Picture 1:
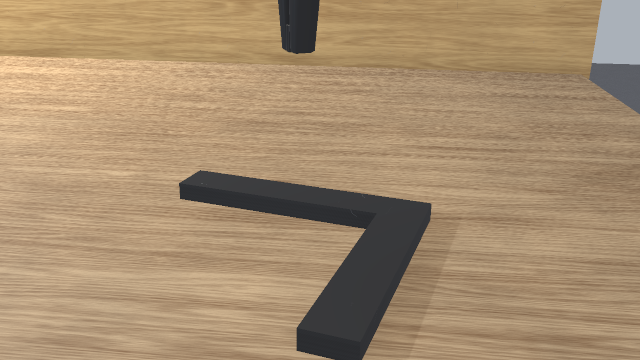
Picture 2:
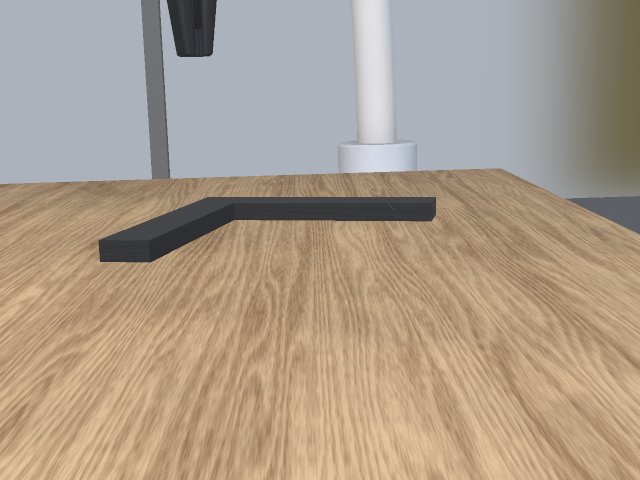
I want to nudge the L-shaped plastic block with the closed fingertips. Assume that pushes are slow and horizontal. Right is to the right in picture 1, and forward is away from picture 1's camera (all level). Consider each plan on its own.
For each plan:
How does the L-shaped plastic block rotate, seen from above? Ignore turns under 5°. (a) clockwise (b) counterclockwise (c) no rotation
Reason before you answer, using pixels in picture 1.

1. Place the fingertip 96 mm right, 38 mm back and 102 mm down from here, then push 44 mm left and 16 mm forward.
Center of mass: [327, 229]
Path: [453, 232] to [379, 220]
Looking along the push, its line passes 20 mm right of the center of mass.
Pushing on the right turns it counterclockwise.
Answer: b

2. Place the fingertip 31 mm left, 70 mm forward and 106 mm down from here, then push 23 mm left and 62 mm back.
Center of mass: [327, 229]
Path: [260, 174] to [219, 205]
Looking along the push, its line passes 82 mm right of the center of mass.
Pushing on the right turns it counterclockwise.
Answer: b

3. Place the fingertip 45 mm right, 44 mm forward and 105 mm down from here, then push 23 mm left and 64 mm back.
Center of mass: [327, 229]
Path: [362, 187] to [331, 223]
Looking along the push, its line passes 1 mm right of the center of mass.
That leaves almost no lever to turn it.
Answer: c

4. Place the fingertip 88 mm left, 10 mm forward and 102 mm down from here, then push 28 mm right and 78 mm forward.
Center of mass: [327, 229]
Path: [170, 198] to [227, 162]
Looking along the push, its line passes 115 mm left of the center of mass.
Pushing on the left turns it clockwise.
Answer: a

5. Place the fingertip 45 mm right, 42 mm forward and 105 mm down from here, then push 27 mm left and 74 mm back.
Center of mass: [327, 229]
Path: [361, 187] to [325, 230]
Looking along the push, its line passes 1 mm right of the center of mass.
That leaves almost no lever to turn it.
Answer: c
